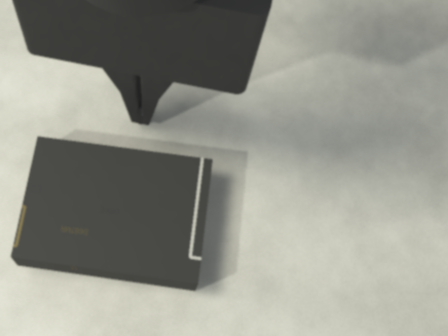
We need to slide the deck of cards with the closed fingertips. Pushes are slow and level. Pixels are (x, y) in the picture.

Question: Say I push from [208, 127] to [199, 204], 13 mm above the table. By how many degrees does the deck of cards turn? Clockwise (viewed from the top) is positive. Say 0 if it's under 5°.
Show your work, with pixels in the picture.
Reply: In the picture, it goes mostly down.
The center of mass is at [115, 212].
The push's line passes right of the center of mass.
Pushing down, right of the center of mass, turns it clockwise.
Answer: 23
